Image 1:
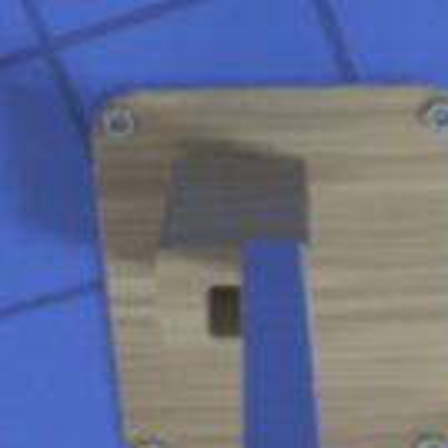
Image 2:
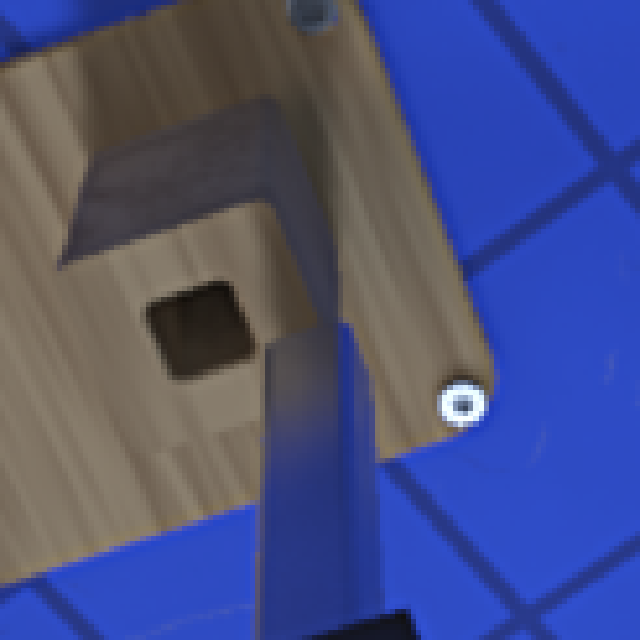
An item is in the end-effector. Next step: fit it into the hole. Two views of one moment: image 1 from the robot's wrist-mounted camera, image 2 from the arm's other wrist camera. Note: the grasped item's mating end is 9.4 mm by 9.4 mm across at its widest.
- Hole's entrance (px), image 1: (236, 313)
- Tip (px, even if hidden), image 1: (273, 264)
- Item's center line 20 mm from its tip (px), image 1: (276, 338)
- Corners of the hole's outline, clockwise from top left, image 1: (203, 287), (266, 286), (268, 338), (207, 339)
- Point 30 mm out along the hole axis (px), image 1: (229, 427)
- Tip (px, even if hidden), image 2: (319, 364)
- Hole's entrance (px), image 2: (200, 331)
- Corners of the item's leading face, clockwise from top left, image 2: (269, 343), (343, 320), (368, 384), (295, 407)
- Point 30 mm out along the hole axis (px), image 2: (182, 484)
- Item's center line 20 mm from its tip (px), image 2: (319, 471)
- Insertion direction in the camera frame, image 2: [-0.07, -0.35, 0.93]
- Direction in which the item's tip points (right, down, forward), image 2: [-0.07, -0.38, 0.92]
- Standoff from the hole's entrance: 4 mm
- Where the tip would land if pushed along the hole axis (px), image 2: (319, 346)
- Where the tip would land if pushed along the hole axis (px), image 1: (273, 252)
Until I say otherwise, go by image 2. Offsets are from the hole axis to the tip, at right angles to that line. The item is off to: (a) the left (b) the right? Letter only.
b
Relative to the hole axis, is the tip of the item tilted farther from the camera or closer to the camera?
Closer
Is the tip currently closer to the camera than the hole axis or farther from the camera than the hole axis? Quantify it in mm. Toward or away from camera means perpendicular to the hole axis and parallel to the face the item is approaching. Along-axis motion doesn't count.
1 mm farther
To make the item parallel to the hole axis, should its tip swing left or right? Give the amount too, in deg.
0°
